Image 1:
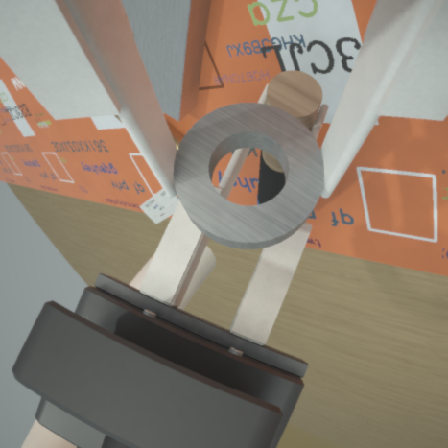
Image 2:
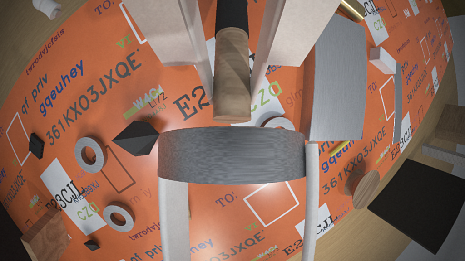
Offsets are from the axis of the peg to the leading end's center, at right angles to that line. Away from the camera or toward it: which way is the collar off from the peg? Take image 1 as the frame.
toward
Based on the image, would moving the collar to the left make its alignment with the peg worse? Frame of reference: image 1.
Yes
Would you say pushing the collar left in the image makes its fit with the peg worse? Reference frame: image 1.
Yes
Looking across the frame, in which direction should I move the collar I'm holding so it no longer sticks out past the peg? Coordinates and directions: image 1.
To the right.
